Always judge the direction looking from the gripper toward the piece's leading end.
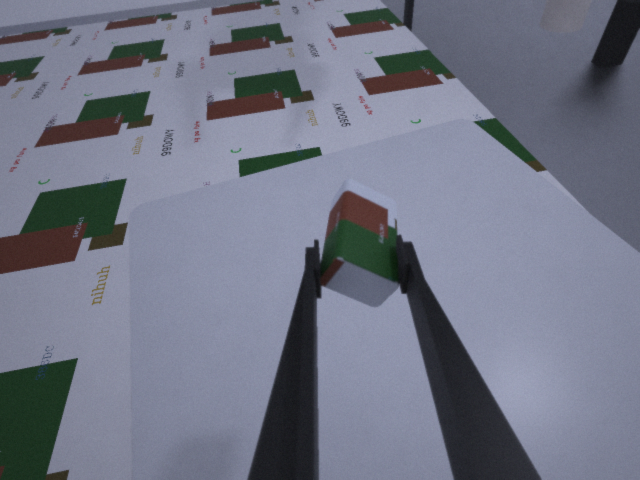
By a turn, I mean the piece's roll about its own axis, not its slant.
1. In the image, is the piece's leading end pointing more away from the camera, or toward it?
Away
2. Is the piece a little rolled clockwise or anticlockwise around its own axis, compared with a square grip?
Clockwise
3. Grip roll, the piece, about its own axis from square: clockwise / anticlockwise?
Clockwise
